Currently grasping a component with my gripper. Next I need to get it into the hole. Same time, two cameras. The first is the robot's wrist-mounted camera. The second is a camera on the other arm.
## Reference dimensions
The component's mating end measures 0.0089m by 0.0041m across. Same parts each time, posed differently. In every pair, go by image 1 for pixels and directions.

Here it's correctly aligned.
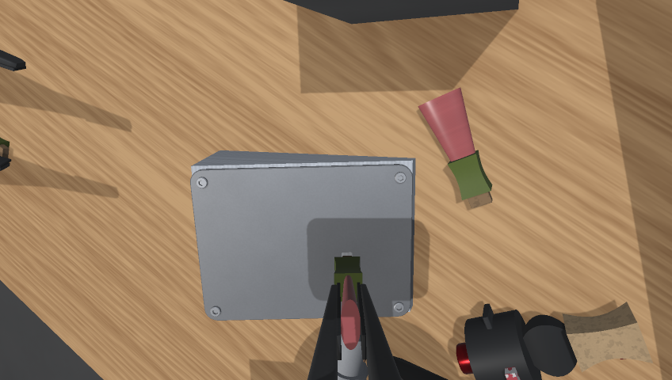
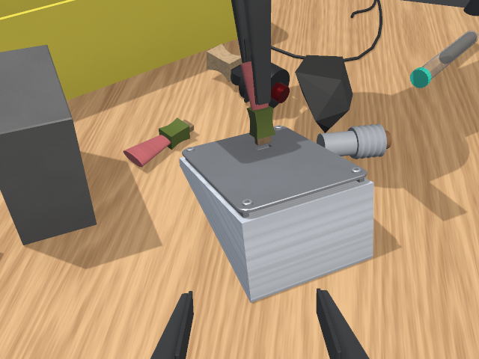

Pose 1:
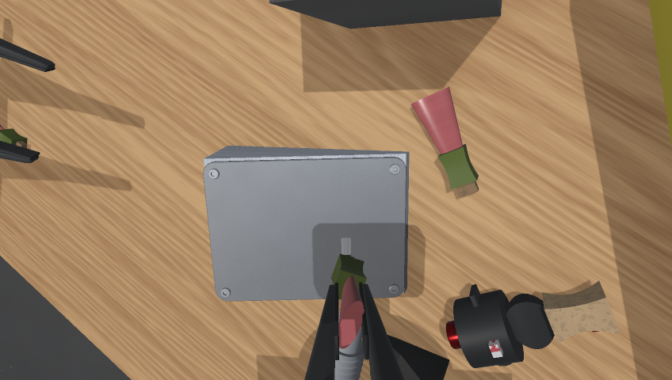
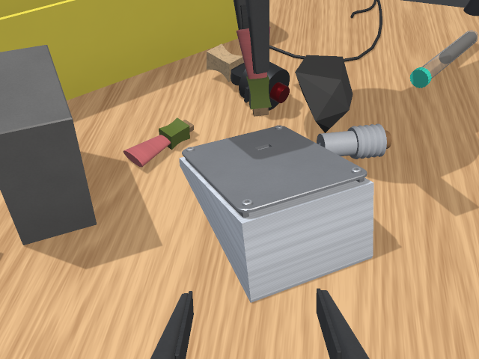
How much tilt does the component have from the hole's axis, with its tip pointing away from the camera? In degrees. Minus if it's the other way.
0.0
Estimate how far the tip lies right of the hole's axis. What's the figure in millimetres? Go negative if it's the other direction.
0.0
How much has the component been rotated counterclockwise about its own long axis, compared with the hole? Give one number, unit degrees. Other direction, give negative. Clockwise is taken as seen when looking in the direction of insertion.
-20.1
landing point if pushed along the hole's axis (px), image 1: (346, 247)

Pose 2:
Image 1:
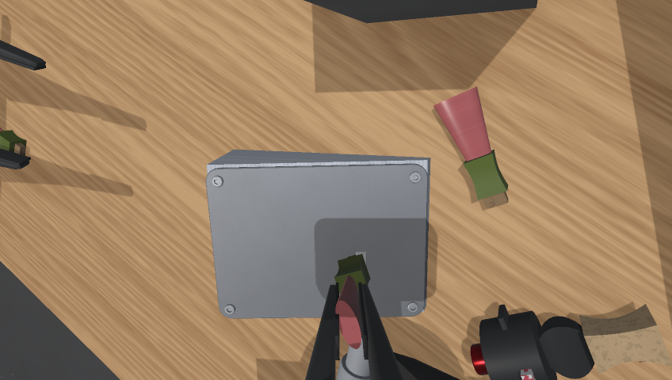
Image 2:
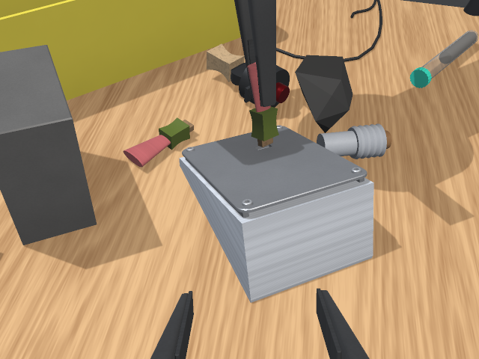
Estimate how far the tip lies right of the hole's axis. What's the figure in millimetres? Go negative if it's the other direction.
-3.0
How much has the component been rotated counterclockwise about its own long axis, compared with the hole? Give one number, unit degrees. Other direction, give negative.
16.7
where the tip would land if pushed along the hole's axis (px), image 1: (354, 262)
